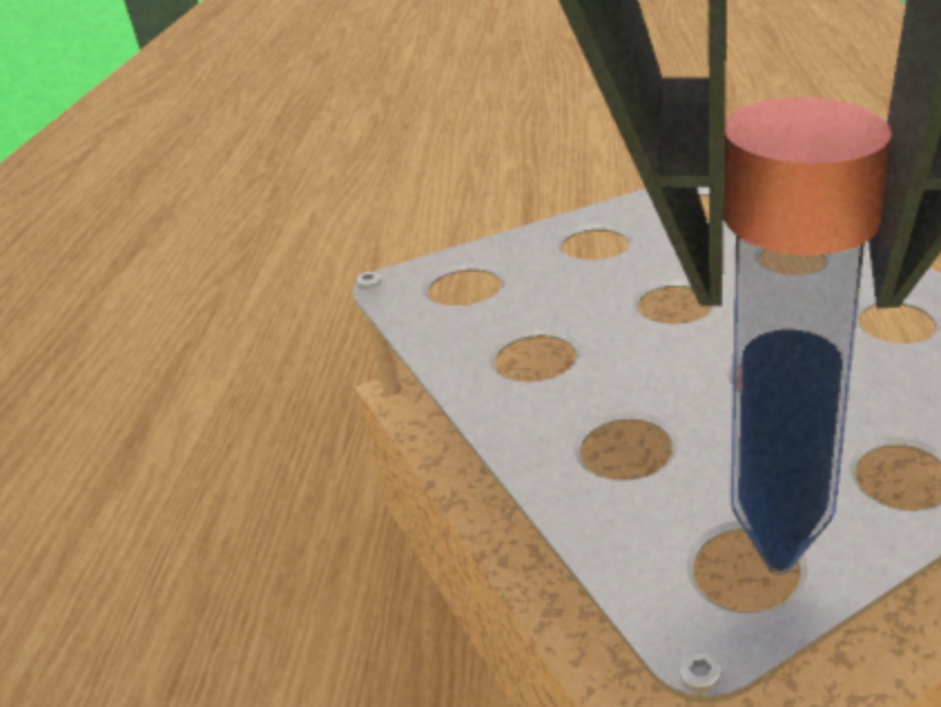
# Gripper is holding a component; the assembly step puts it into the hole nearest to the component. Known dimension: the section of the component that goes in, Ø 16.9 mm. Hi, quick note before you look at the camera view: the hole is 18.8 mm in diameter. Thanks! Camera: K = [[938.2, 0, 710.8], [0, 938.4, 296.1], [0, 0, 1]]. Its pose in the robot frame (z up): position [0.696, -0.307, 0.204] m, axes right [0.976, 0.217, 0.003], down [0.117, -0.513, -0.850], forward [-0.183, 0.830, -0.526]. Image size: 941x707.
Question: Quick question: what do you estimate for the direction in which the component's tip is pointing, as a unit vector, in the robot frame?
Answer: [-0.01, 0.03, -1.00]
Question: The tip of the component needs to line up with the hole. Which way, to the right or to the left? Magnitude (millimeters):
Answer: left, 5 mm
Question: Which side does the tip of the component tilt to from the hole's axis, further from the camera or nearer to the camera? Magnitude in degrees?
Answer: further, 1 degree
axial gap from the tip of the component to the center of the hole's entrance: 5 mm
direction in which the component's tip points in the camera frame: [0.00, 0.84, 0.55]
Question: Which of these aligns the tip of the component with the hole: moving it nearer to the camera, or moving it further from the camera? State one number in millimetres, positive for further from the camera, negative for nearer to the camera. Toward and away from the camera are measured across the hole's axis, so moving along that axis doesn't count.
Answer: +4
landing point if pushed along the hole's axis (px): (777, 584)
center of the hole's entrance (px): (747, 564)
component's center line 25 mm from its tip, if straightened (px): (785, 451)
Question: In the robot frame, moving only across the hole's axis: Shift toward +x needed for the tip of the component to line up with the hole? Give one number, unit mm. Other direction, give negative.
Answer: -6
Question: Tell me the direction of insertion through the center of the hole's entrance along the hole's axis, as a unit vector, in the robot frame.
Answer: [0.00, 0.00, -1.00]
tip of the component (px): (779, 565)
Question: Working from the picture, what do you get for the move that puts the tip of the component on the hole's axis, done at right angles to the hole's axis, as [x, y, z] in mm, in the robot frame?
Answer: [-5.9, 3.1, 0.0]
